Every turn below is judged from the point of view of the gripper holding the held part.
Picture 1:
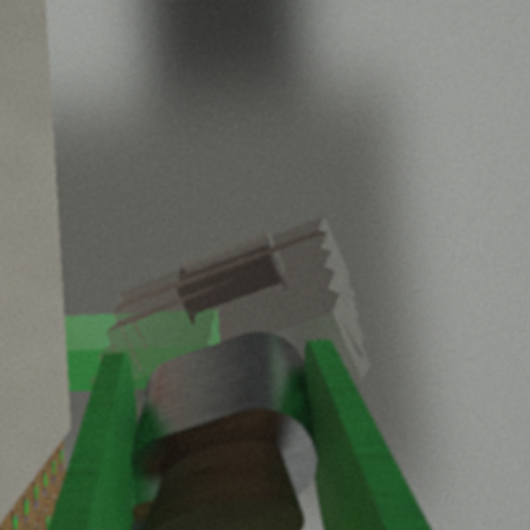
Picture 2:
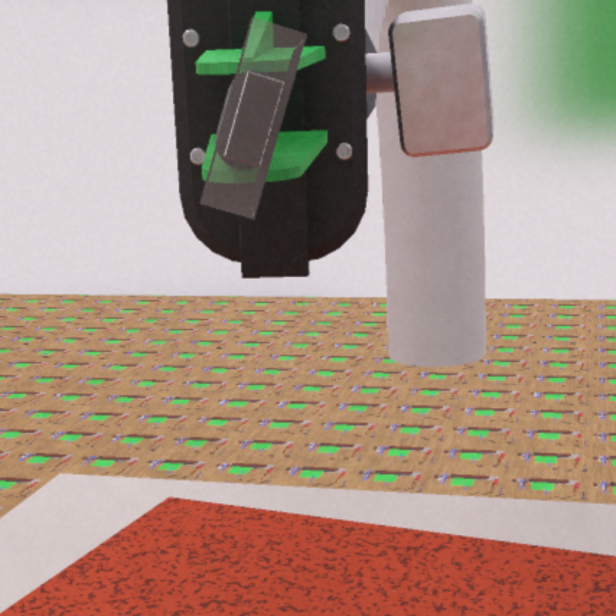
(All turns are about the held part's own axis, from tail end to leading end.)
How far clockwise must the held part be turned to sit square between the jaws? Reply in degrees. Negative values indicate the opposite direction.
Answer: 18.8
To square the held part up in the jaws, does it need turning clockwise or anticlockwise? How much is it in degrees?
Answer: 18.8 deg clockwise
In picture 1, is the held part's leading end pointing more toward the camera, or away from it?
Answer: away
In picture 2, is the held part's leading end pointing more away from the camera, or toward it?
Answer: toward
